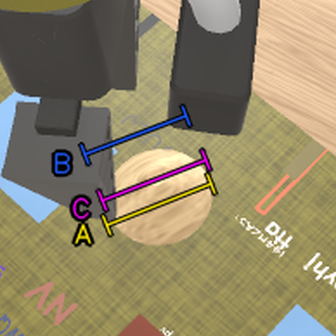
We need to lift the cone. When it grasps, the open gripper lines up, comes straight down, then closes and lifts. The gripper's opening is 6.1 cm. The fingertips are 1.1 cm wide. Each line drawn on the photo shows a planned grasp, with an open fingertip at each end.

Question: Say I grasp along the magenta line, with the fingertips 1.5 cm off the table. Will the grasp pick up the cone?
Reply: No
